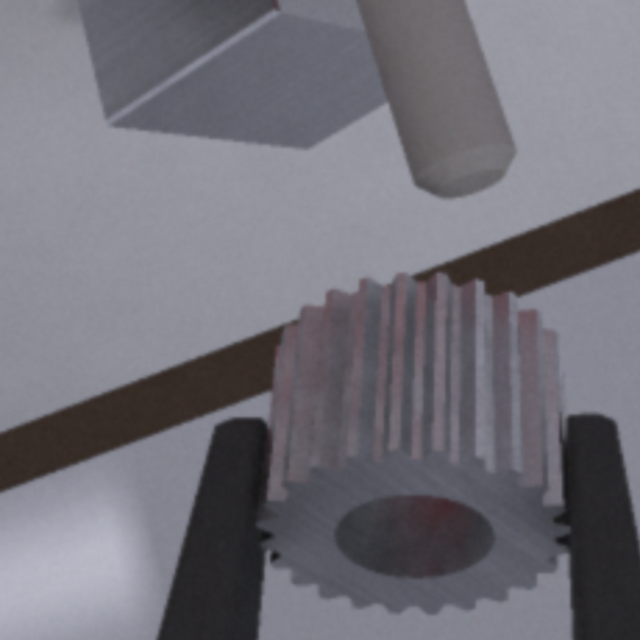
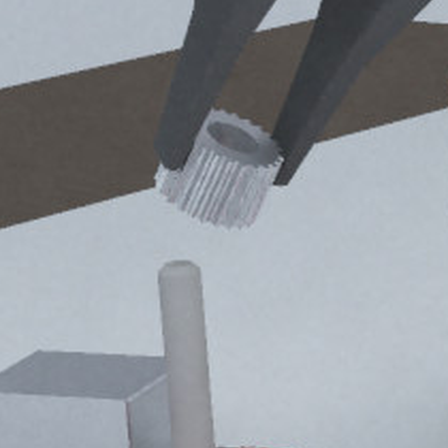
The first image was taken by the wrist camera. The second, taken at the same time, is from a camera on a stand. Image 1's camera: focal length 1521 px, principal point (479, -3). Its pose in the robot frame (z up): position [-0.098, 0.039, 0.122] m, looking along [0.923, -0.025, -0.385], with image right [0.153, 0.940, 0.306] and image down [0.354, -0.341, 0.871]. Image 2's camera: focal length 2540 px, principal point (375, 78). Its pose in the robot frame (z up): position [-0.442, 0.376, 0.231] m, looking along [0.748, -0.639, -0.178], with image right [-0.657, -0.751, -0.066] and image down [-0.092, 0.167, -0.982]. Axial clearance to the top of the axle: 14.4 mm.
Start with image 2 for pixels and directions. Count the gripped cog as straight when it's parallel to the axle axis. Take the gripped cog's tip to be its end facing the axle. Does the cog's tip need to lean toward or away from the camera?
It needs to lean toward the camera.
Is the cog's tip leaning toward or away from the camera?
It's leaning away from the camera.
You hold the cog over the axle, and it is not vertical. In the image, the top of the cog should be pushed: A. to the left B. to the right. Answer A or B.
A
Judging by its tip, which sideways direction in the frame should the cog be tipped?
Right
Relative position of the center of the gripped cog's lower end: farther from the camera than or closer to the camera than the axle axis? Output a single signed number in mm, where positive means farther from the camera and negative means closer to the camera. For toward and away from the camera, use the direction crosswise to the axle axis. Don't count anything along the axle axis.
5.8
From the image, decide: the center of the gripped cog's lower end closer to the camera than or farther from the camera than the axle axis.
Farther
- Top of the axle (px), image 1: (471, 184)
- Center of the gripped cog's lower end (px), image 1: (420, 362)
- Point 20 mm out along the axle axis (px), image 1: (537, 386)
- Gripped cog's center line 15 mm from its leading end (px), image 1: (415, 510)
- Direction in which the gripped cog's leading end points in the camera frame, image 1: [0.00, -0.66, 0.75]
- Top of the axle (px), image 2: (178, 263)
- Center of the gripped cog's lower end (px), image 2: (205, 197)
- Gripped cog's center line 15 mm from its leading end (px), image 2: (228, 146)
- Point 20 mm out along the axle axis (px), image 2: (171, 182)
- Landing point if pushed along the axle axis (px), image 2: (210, 255)
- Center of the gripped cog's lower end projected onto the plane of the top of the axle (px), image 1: (376, 218)
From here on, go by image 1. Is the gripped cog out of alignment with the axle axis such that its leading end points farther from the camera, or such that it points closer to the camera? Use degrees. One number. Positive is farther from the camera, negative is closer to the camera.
27
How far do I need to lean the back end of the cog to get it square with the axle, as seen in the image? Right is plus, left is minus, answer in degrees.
15°
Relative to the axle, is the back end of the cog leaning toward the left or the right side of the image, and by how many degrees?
Toward the left side, 15 degrees
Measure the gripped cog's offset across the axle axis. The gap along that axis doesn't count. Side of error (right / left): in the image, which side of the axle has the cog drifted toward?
Left
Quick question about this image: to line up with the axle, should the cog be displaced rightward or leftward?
It should be displaced rightward.
